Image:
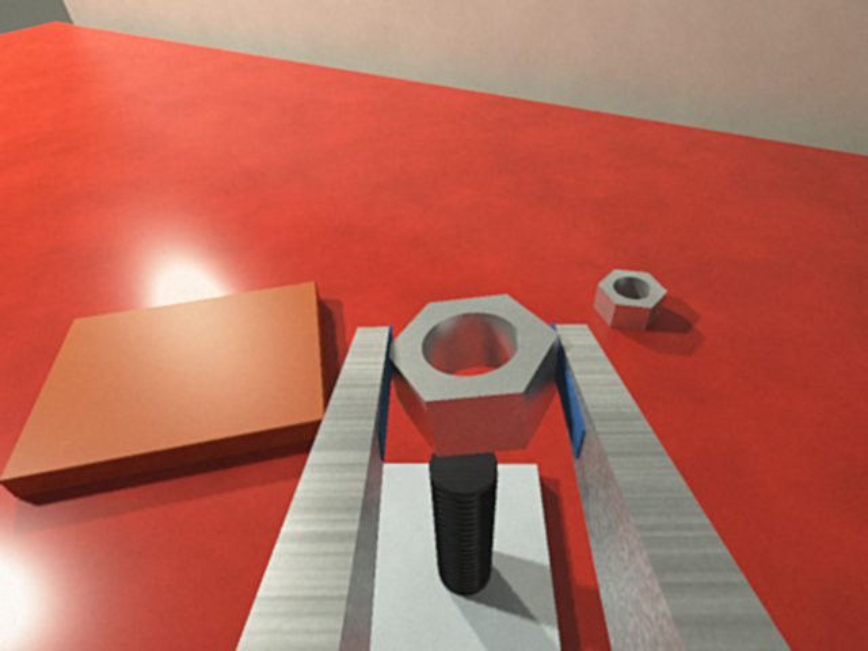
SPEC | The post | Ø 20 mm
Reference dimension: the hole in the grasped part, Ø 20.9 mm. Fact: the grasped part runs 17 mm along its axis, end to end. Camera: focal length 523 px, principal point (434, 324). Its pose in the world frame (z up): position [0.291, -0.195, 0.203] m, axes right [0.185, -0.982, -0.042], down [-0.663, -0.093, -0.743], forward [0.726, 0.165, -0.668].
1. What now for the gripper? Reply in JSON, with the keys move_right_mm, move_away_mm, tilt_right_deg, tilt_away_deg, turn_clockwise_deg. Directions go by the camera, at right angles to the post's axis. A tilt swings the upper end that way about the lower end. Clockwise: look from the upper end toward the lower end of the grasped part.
{"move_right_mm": -3.6, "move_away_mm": 3.2, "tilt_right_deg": 6, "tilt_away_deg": -4, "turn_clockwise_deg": 0}
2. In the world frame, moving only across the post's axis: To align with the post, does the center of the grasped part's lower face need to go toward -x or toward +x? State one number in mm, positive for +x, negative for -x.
+2.7
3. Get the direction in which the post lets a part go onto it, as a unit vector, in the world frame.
[0.00, 0.00, -1.00]
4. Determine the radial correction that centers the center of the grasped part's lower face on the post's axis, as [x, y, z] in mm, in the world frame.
[2.7, 3.9, 0.0]
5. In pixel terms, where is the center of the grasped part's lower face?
(477, 397)
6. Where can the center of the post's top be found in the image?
(463, 463)
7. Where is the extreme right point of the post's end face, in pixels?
(496, 464)
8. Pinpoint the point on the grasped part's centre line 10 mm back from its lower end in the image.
(473, 366)
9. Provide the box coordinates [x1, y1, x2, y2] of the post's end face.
[430, 436, 495, 492]
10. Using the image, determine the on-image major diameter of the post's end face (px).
65
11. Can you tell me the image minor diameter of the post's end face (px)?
56
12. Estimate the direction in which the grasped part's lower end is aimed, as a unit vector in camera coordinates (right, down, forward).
[0.14, 0.78, 0.61]
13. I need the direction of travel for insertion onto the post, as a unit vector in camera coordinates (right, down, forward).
[0.04, 0.74, 0.67]
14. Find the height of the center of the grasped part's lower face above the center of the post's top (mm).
31.9
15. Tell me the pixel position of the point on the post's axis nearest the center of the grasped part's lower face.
(462, 387)
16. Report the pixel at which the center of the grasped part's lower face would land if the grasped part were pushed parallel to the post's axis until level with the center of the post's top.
(476, 473)
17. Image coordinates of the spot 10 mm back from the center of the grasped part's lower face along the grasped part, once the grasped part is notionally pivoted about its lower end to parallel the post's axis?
(478, 368)
